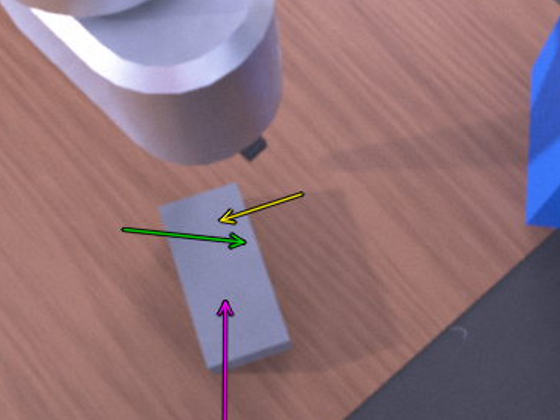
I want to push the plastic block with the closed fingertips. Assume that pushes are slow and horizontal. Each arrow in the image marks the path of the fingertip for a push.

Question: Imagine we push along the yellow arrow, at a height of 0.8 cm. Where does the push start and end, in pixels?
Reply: From [301, 194] to [221, 220]

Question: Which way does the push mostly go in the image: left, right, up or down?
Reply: left

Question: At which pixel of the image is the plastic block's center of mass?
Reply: [225, 277]

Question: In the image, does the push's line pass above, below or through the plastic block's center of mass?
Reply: Above it

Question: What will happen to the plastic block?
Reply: It slides, and turns counterclockwise by about 15° (seen from above).
